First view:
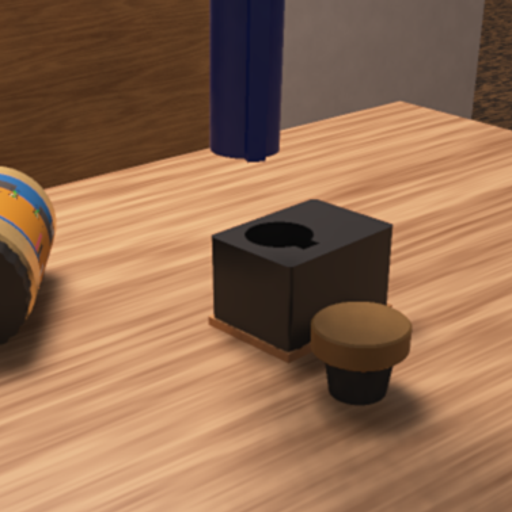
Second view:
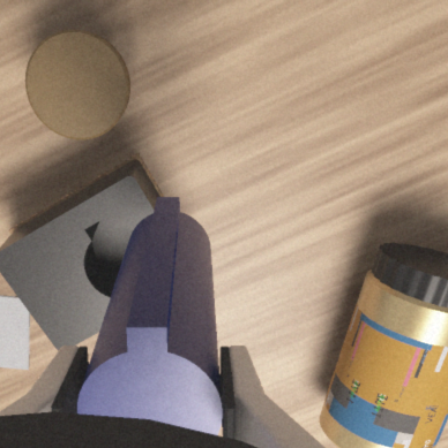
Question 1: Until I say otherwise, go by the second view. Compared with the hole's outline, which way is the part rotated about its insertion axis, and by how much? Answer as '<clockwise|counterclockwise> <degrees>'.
clockwise 29
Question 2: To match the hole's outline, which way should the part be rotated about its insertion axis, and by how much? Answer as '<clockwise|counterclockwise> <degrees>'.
counterclockwise 29
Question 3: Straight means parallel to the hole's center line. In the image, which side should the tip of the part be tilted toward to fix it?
Left
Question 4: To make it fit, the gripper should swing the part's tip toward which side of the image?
Left
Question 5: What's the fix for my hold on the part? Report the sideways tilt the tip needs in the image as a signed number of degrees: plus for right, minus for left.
-2°
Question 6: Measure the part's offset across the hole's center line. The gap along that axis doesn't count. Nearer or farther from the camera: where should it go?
farther
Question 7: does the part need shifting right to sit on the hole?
no
